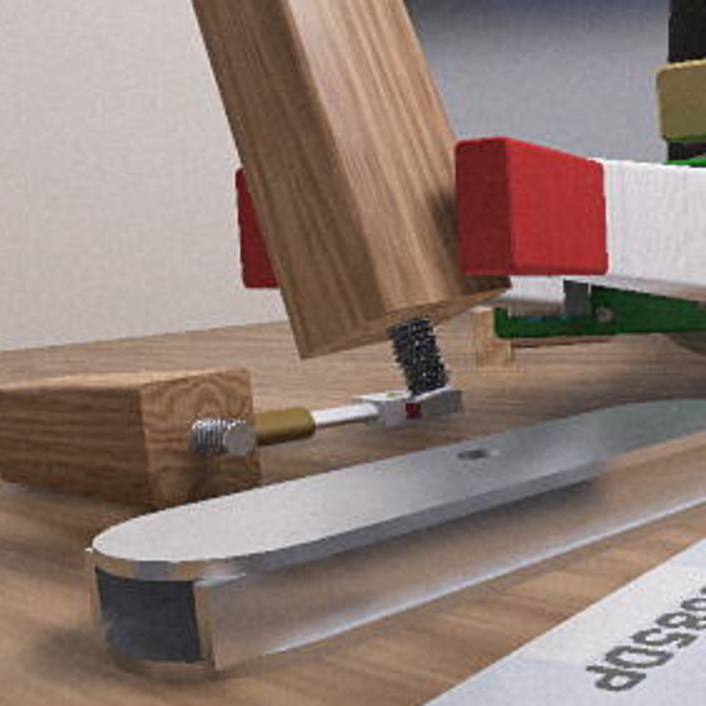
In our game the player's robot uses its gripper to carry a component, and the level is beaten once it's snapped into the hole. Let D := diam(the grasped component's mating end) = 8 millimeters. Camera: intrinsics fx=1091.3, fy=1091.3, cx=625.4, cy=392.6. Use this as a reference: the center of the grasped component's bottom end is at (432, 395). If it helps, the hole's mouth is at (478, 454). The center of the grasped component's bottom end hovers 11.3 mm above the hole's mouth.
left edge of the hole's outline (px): (452, 456)
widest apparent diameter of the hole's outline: 51 px
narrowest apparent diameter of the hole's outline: 9 px
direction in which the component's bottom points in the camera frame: [0.33, 0.94, -0.01]
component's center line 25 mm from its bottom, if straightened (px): (418, 243)
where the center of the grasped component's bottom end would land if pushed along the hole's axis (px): (439, 462)

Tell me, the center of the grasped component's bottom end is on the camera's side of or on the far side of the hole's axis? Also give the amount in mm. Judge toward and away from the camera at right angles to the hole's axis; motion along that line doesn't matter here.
Unclear from this view: somewhere between 7 mm to the camera's side and 4 mm to the far side. I'd look again from closer, or from another side.

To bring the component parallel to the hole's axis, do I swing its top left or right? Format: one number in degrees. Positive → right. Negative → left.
14

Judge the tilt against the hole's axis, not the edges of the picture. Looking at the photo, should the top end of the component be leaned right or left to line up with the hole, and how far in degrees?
Right, 14°

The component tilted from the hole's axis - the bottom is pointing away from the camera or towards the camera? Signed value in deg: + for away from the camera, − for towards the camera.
-11

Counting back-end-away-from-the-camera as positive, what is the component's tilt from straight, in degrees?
11 degrees

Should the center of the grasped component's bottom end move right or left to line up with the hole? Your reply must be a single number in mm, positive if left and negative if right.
-7

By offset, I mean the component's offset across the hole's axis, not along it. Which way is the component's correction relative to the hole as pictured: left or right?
Right
